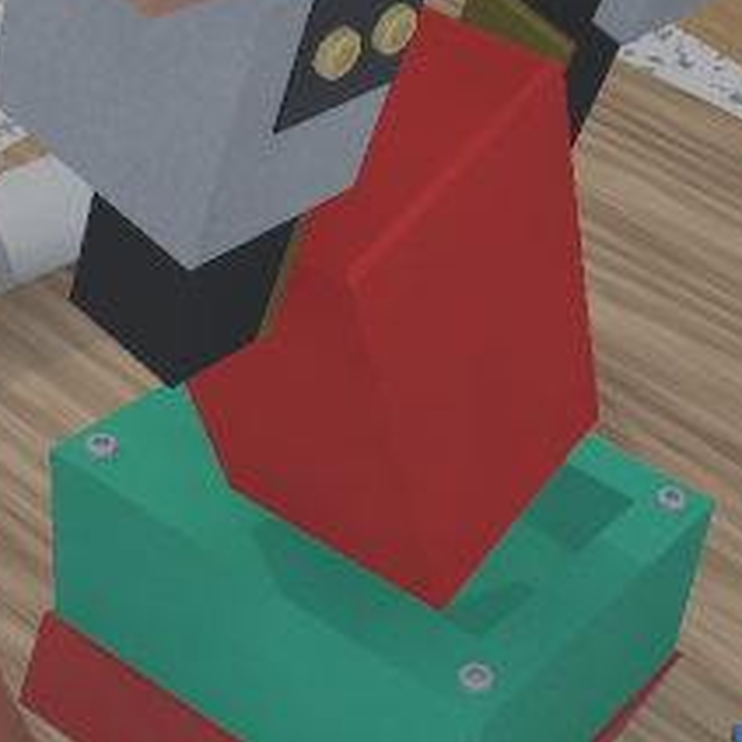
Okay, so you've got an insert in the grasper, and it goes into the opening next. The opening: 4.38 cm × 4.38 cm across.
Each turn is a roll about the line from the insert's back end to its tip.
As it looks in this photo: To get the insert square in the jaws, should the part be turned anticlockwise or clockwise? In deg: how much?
anticlockwise, 0.3°

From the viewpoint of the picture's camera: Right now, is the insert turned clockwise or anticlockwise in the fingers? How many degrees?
clockwise, 0.3°
